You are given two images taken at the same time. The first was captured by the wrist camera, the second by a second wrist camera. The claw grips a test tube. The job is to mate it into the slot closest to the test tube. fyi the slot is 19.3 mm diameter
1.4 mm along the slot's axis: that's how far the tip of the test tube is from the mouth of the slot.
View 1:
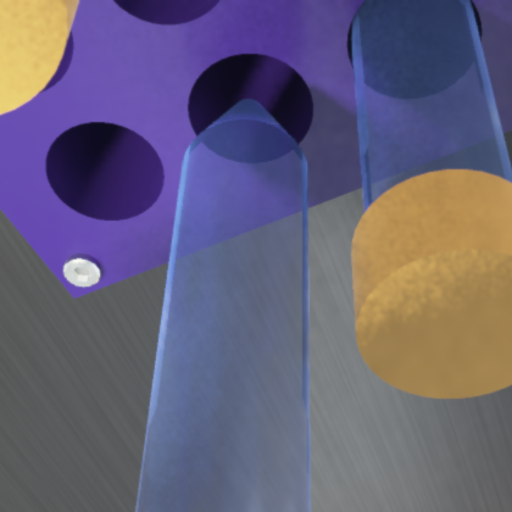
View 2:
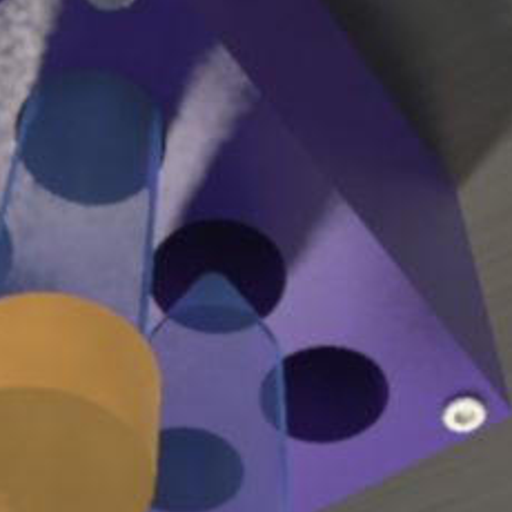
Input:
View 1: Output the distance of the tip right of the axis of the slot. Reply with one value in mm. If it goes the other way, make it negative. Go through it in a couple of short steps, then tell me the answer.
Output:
Tip at (248, 111), slot at (250, 110)
Gap along the axis ≈ 1.4 mm
Pushed straight in, it lands at (248, 106)
Its miss has a component of 1.9 px left
Scale that way ≈ 6.54 px/mm
Offset = 1.9 / 6.54 = 0.3 mm
Answer: -0.3
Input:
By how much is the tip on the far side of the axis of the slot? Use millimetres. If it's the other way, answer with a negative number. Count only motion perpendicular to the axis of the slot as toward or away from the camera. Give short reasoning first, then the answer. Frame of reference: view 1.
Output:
View 1: tip at (248, 111), slot at (250, 110)
View 2: tip at (212, 286), slot at (216, 278)
Let g be the gap along the axis, d the offset away from view 1's camera, and s the offset to the right in view 1
s ≈ -0.3 mm
In view 1 it looks 0.2 mm out along the axis: 0.53 g + 0.85 d = 0.2
In view 2 it looks 1.1 mm out along the axis: 0.58 g - 0.11 d - 0.81 s = 1.1
Solving: g = 1.4 mm, d = -0.6 mm
Answer: -0.6
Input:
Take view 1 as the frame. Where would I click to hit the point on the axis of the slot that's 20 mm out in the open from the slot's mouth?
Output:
(246, 188)
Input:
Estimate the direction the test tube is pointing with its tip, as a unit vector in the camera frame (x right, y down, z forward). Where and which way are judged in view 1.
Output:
[0.04, -0.71, 0.70]
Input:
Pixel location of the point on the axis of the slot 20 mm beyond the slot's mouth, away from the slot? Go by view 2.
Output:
(215, 371)
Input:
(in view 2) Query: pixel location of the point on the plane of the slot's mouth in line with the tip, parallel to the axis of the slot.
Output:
(212, 280)
